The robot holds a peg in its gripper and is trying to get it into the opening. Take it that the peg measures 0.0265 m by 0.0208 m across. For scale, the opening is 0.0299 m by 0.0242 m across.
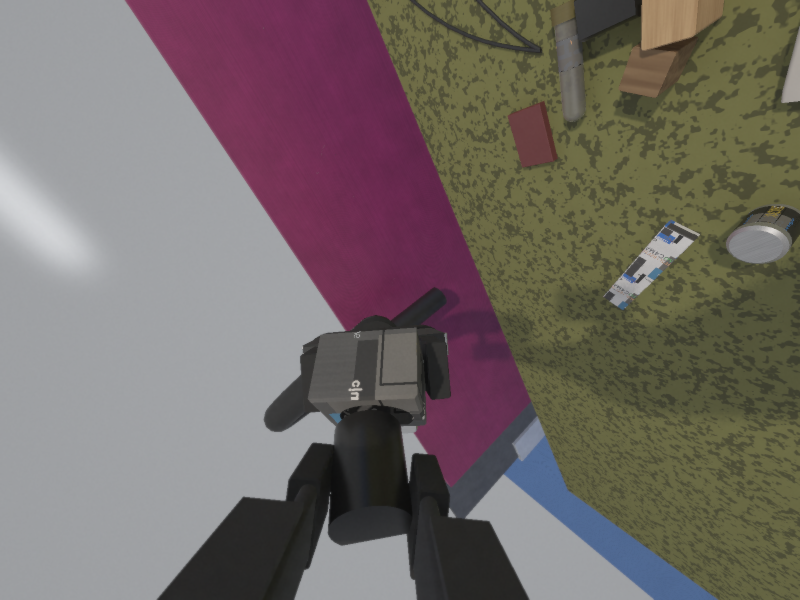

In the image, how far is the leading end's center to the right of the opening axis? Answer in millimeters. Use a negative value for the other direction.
-3.0
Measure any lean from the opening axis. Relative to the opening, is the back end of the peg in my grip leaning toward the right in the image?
Yes
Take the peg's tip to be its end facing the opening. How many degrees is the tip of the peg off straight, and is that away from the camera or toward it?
21°, away from the camera
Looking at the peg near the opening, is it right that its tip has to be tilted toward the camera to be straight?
Yes
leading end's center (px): (368, 432)
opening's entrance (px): (376, 418)
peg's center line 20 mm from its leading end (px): (369, 483)
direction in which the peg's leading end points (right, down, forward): [-0.11, -0.52, 0.85]
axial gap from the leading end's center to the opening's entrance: 5.6 mm
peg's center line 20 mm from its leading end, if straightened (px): (363, 490)
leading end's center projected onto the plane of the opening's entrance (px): (369, 418)
